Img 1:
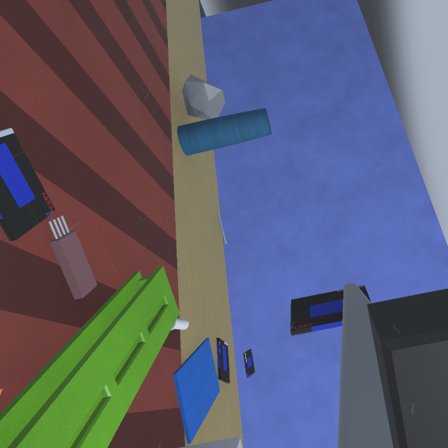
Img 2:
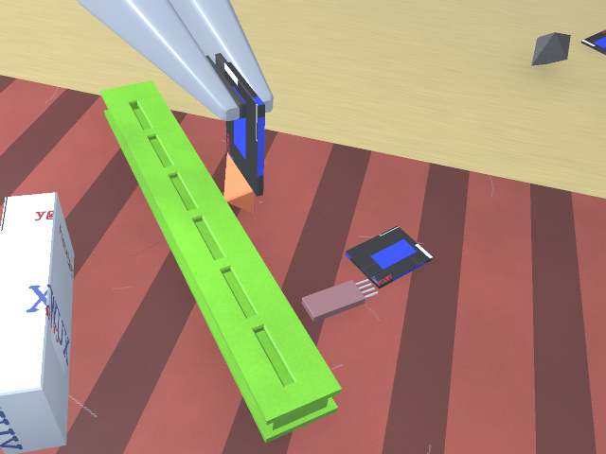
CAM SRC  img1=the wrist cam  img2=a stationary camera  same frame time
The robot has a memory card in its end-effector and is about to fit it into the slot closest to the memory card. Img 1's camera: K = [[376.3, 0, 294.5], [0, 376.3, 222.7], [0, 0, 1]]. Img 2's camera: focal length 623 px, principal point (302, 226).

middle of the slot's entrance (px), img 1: (130, 356)
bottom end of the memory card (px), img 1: (291, 316)
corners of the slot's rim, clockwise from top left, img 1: (141, 333), (144, 341), (118, 383), (114, 374)
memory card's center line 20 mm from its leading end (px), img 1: (340, 306)
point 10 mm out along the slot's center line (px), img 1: (155, 351)
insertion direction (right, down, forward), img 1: [-0.98, 0.21, 0.05]
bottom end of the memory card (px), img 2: (244, 172)
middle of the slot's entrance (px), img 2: (238, 290)
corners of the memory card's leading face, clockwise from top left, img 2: (226, 152), (232, 150), (263, 195), (256, 197)
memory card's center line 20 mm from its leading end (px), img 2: (244, 119)
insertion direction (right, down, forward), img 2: [-0.07, 0.71, 0.70]
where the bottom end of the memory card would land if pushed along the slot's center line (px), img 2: (244, 302)
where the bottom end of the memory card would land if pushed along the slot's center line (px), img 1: (136, 347)

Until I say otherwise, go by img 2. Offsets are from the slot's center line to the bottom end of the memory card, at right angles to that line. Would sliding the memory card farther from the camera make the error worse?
No

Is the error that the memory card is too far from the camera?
No

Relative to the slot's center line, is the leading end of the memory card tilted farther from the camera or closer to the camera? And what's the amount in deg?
1 deg closer

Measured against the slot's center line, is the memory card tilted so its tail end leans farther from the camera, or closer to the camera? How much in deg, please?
1 deg farther

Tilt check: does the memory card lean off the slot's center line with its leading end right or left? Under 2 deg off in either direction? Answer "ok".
ok
